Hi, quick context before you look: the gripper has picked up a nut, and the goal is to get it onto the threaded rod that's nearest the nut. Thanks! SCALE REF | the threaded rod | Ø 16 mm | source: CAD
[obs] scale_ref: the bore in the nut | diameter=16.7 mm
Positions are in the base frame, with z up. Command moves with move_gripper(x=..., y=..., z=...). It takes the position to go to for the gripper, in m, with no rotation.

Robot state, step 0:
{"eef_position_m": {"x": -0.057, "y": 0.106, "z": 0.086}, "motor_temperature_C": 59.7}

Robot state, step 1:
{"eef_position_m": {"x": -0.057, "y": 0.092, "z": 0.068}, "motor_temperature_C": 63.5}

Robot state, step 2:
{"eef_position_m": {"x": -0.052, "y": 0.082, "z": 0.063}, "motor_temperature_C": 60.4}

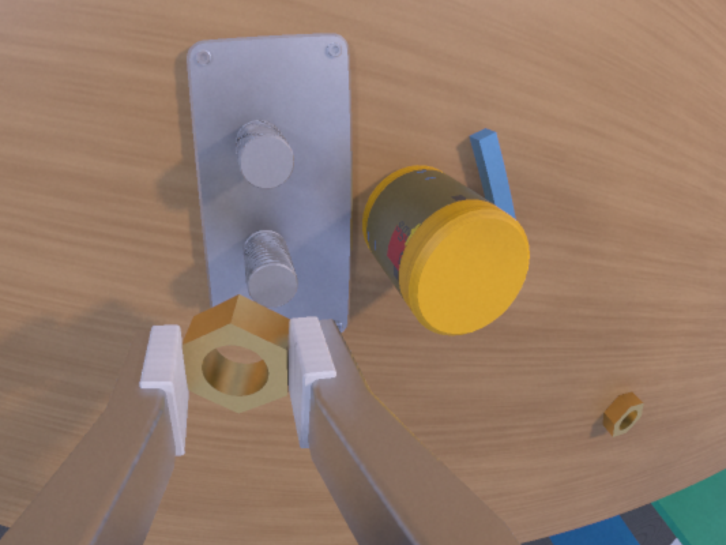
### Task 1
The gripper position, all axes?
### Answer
{"x": -0.052, "y": 0.082, "z": 0.063}

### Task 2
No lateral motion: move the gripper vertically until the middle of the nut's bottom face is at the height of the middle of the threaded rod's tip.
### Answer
move_gripper(x=-0.052, y=0.082, z=0.043)

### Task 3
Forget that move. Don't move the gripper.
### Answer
move_gripper(x=-0.052, y=0.082, z=0.063)

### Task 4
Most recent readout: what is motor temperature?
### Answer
60.4 C
